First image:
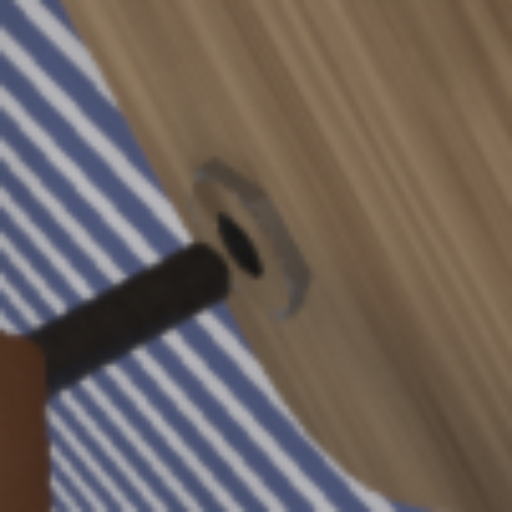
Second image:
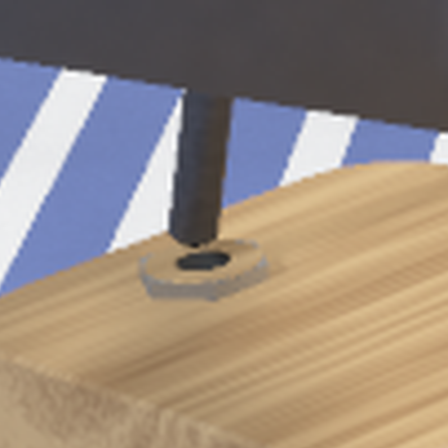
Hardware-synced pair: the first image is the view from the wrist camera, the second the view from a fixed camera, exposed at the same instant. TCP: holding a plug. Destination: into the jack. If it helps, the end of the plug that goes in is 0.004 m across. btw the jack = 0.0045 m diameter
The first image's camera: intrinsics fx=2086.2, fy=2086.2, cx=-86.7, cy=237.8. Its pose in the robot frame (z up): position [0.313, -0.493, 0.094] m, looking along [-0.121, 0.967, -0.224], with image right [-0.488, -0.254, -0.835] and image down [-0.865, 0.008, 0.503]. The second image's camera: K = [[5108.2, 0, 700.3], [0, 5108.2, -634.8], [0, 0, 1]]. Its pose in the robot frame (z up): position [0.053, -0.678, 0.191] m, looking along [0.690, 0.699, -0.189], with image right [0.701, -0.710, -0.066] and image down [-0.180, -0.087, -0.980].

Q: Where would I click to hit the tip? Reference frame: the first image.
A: [215, 267]
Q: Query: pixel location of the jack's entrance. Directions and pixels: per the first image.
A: [239, 245]
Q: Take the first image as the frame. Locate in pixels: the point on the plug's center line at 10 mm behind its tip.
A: [84, 339]
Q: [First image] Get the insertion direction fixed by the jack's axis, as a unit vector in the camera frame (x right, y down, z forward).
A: [0.84, -0.50, 0.22]
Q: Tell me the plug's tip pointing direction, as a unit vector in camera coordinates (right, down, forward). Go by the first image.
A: [0.81, -0.41, 0.41]
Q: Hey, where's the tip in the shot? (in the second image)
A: [192, 239]
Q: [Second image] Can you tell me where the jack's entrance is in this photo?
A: [202, 261]
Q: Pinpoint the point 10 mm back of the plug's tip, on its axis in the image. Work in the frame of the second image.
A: [205, 121]
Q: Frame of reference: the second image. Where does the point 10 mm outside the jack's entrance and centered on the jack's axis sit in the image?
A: [192, 139]
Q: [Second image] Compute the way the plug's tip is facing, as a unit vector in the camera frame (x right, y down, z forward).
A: [-0.13, 0.96, 0.26]
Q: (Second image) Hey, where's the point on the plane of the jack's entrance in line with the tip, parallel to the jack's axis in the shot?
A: [194, 261]
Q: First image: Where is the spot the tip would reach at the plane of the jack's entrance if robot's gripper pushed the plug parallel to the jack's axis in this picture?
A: [239, 252]
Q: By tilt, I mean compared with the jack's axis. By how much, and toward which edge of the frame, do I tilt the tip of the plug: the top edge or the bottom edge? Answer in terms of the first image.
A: 3° toward the top edge
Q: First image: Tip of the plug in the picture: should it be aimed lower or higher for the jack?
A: higher
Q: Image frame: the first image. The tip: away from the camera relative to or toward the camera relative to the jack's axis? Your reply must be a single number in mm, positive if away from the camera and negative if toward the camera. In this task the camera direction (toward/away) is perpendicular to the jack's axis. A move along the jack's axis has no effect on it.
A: 0.6
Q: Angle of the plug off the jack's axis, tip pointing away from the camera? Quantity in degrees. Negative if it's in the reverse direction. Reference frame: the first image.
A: 12
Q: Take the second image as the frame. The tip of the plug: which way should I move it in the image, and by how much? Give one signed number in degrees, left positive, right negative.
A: -11°
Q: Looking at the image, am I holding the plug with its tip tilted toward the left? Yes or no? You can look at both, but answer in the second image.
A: Yes
